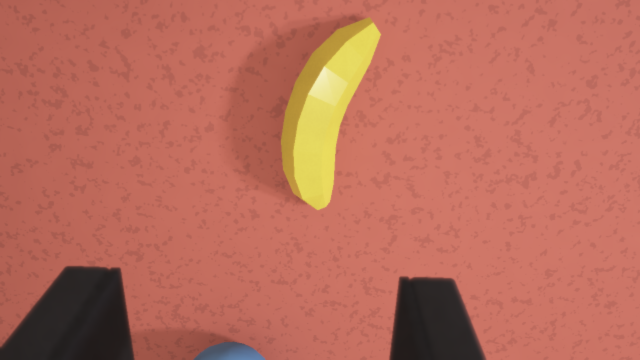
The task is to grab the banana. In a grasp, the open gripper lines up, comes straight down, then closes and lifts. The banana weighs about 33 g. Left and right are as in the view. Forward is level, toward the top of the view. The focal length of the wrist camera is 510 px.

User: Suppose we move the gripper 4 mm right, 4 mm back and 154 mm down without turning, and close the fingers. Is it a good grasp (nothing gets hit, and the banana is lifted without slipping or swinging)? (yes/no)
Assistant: yes
